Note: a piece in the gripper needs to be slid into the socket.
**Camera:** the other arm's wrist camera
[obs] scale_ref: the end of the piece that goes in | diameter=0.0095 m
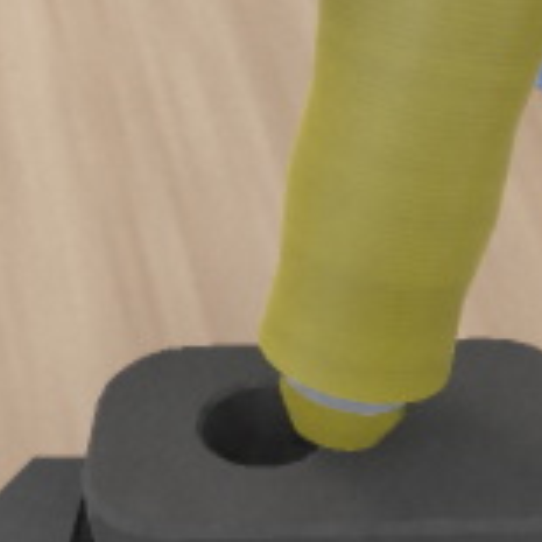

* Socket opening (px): (266, 420)
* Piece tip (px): (336, 423)
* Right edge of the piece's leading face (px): (381, 430)
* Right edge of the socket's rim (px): (330, 418)
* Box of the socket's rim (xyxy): [202, 381, 329, 463]
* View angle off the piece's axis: 59°
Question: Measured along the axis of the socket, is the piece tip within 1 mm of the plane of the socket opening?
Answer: Yes
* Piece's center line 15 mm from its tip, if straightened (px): (336, 240)
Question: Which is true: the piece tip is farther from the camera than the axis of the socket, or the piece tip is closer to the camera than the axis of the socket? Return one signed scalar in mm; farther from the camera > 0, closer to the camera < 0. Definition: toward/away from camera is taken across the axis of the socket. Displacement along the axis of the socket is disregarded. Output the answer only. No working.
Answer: -2
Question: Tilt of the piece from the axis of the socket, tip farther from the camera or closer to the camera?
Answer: Closer
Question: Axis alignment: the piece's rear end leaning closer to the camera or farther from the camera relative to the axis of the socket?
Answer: Farther
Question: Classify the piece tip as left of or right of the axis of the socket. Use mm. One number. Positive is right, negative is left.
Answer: 5
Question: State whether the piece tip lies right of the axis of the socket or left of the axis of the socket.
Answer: Right
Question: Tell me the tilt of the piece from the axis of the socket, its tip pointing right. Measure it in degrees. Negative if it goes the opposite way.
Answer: -12
